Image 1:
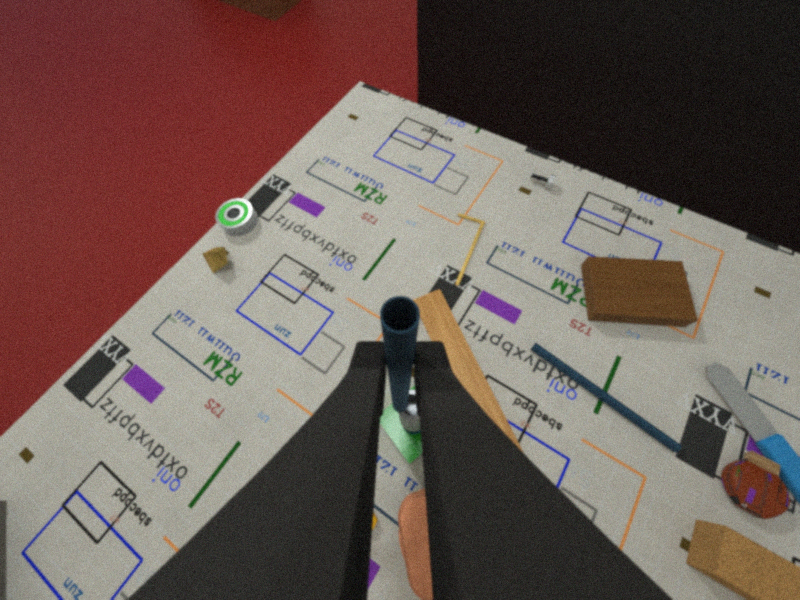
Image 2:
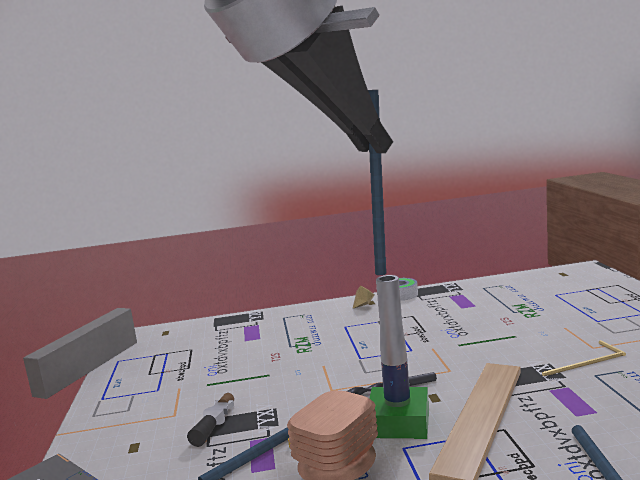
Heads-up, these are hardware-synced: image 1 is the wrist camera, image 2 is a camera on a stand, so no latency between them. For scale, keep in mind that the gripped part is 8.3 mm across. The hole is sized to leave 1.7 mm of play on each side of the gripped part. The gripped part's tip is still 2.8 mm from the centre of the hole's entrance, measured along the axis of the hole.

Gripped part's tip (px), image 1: (400, 404)
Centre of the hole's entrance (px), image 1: (410, 404)
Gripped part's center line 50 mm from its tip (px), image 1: (400, 387)
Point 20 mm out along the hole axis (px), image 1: (410, 399)
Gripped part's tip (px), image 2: (380, 273)
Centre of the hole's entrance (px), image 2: (387, 278)
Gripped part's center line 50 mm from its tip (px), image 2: (377, 207)
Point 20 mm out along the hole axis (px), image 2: (385, 252)
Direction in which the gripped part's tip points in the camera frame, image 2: [0.07, 0.96, 0.28]
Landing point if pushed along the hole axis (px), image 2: (381, 277)
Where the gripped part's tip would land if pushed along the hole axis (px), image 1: (400, 405)

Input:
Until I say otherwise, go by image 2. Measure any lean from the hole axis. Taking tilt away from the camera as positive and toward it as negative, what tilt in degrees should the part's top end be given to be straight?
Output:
+2°

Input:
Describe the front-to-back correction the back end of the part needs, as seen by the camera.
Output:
Leaning away from the camera

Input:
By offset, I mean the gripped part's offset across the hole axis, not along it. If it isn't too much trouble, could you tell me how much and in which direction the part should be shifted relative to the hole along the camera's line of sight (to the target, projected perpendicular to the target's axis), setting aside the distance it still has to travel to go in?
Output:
4.0 mm toward the camera

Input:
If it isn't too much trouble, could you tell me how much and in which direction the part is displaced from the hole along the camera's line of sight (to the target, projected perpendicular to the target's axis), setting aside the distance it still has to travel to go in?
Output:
4.0 mm away from the camera

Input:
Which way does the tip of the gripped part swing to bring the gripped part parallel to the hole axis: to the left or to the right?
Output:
Right

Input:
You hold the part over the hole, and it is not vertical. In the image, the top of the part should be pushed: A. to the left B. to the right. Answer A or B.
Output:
A

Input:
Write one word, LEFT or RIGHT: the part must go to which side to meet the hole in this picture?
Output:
RIGHT

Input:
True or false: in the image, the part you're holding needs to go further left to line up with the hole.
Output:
False

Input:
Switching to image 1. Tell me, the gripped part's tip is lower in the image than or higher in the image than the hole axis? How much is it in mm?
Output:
Lower, 0.3 mm

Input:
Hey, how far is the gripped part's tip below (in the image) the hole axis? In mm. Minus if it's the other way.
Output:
0.3
